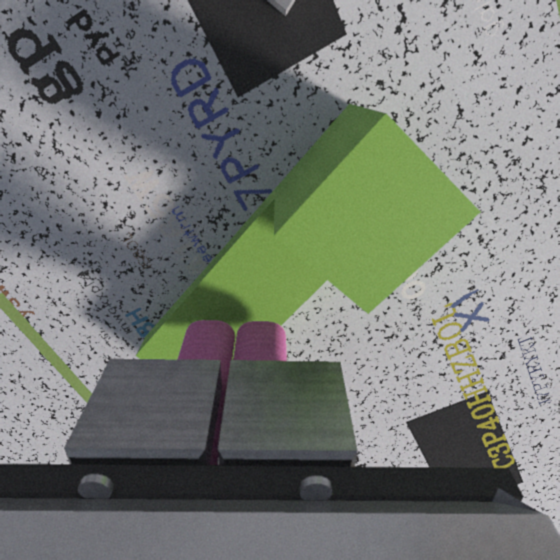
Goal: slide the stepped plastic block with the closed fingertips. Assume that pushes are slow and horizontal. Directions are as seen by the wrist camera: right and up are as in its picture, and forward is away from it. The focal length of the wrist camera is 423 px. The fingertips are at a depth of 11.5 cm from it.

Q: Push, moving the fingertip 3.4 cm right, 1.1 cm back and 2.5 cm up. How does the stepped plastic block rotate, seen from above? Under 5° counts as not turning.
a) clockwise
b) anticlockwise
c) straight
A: b

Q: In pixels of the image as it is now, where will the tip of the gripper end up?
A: (370, 237)

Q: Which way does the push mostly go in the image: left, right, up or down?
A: right

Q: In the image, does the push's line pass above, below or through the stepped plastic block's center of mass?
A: Below it

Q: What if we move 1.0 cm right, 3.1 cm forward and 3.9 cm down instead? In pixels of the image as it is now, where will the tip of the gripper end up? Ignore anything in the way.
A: (275, 433)
